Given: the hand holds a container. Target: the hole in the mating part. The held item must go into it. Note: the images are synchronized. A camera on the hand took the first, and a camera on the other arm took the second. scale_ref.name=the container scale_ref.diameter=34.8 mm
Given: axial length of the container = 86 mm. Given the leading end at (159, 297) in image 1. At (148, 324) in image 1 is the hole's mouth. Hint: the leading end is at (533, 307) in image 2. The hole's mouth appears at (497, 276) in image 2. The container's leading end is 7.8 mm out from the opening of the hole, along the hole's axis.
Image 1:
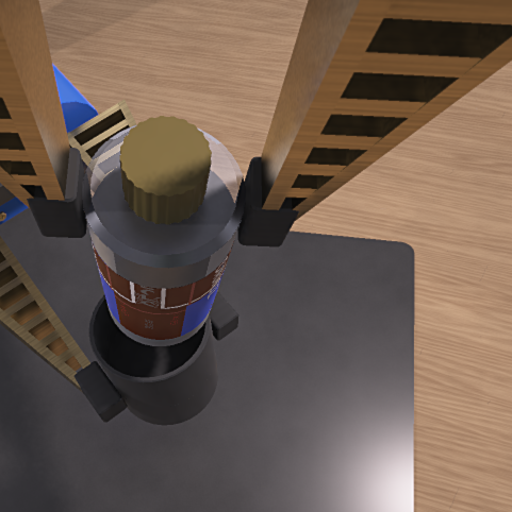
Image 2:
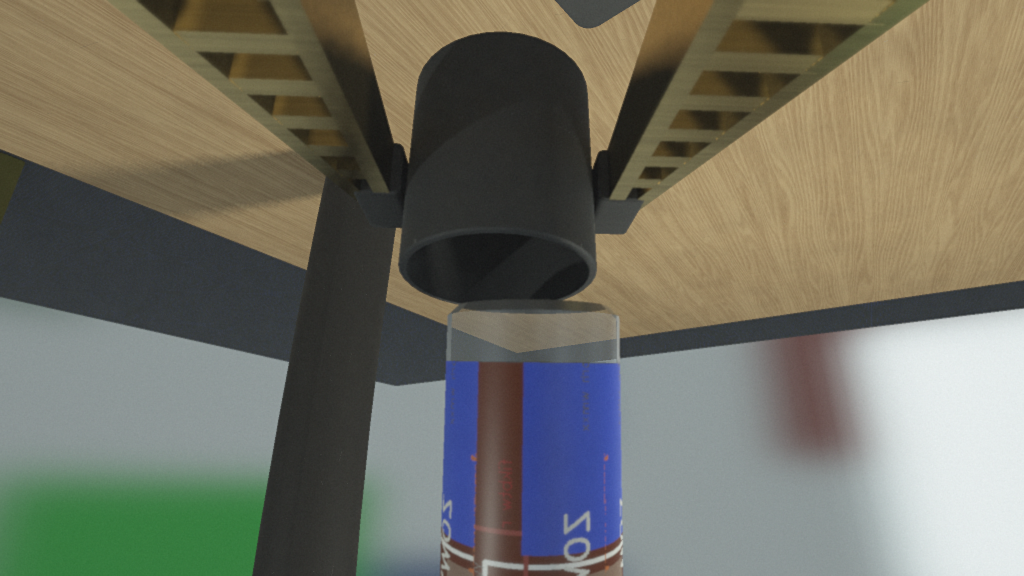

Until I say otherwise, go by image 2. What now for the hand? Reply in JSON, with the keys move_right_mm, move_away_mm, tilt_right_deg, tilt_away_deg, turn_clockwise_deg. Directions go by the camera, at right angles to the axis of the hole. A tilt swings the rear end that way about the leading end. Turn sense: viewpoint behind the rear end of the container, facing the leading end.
{"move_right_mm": -7.5, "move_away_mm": 1.7, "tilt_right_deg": 0, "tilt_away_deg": -15, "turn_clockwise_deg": 0}
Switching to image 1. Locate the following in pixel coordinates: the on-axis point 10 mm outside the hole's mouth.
(143, 310)
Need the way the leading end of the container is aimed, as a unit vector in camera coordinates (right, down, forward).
[-0.03, 0.30, 0.95]
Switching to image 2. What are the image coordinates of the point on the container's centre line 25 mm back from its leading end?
(532, 432)
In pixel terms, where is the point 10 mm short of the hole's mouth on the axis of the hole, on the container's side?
(496, 320)
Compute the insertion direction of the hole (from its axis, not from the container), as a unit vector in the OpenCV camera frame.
[0.01, -0.93, 0.38]
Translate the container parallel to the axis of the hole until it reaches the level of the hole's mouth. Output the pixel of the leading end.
(533, 273)
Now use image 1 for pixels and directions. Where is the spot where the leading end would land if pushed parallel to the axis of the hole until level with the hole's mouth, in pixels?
(162, 308)
